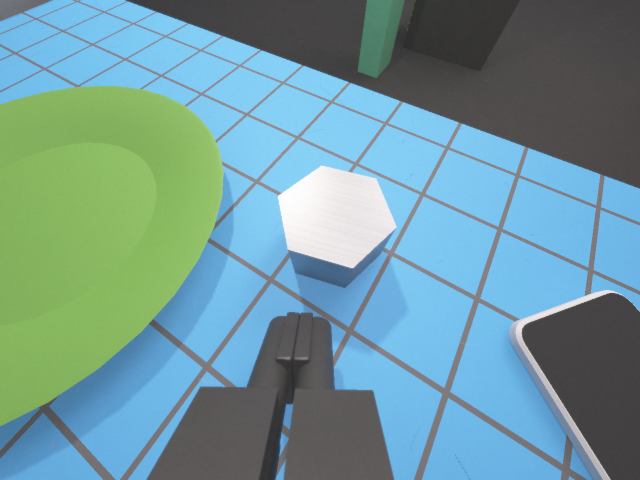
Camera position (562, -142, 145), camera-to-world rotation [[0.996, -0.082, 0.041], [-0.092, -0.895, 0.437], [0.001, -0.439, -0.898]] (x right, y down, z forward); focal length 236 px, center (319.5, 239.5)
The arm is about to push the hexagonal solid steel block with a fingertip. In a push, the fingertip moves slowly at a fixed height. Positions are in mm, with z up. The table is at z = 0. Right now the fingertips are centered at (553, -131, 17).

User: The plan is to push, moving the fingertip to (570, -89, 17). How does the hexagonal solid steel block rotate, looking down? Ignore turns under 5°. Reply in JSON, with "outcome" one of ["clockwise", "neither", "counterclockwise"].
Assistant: {"outcome": "neither"}
